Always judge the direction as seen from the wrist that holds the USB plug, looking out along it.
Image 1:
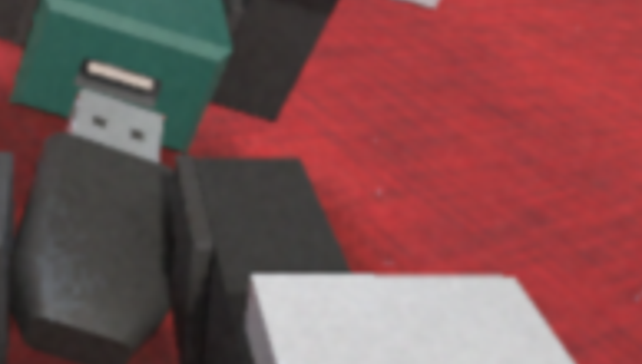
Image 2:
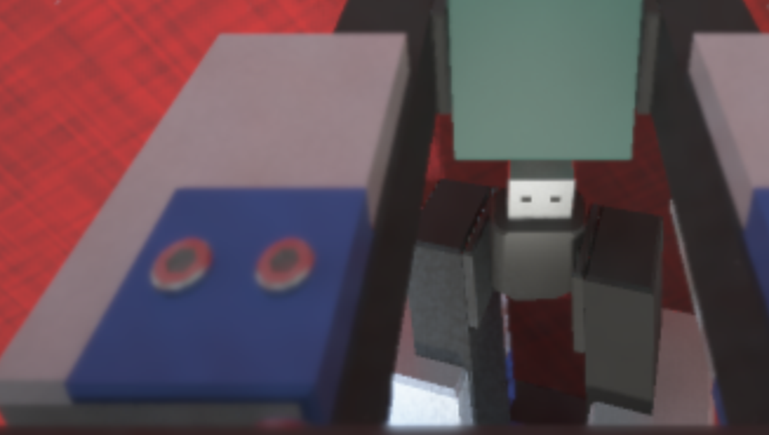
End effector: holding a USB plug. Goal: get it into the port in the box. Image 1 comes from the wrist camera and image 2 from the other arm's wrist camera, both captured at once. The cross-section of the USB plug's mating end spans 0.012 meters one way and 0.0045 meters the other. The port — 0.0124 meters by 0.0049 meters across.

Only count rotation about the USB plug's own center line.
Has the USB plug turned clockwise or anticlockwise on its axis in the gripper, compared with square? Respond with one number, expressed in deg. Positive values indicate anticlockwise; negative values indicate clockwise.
-17
